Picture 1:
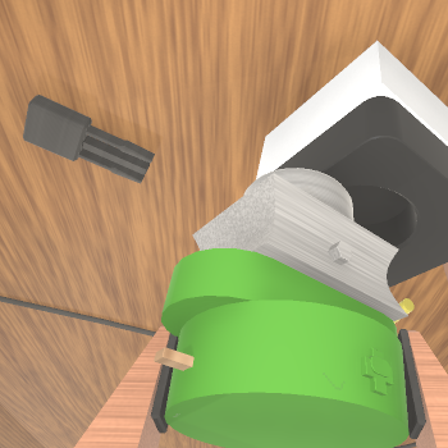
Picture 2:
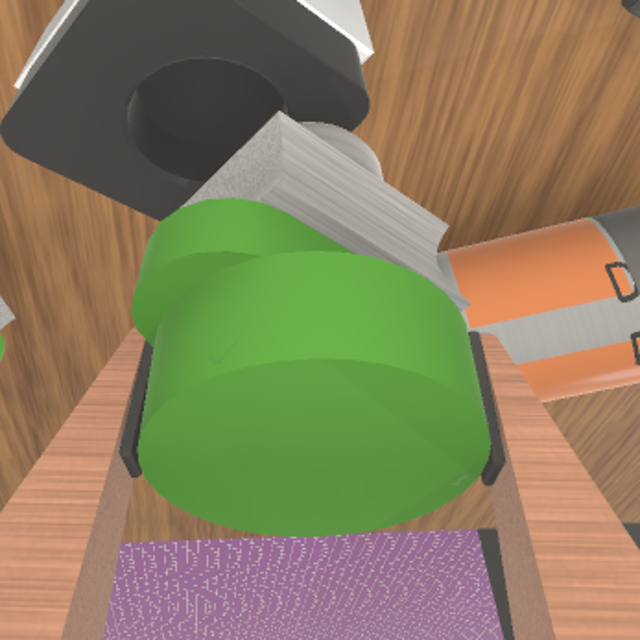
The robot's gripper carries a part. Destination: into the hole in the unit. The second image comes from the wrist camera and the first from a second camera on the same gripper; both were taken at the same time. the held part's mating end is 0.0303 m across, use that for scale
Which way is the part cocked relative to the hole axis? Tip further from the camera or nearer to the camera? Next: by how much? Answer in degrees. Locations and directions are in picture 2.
3 degrees further

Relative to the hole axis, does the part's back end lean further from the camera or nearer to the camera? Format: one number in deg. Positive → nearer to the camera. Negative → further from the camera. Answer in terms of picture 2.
3
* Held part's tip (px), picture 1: (297, 203)
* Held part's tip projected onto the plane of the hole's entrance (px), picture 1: (298, 193)

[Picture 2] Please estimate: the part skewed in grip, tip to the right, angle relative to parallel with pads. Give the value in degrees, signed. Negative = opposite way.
-2
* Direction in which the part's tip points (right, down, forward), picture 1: [0.06, -0.71, 0.70]

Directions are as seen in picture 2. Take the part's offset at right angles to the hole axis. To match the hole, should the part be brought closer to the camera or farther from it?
Closer

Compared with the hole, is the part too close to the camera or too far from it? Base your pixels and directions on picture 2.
Too far
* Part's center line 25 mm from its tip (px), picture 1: (292, 286)
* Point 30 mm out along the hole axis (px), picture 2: (196, 251)
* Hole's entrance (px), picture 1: (362, 224)
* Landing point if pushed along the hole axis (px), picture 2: (306, 165)

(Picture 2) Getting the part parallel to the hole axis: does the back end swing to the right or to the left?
Right
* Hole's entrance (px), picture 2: (209, 128)
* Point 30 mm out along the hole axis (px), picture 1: (364, 320)
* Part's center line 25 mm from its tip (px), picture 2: (310, 277)
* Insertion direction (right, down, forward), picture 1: [0.11, -0.67, 0.74]
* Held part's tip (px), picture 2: (307, 178)
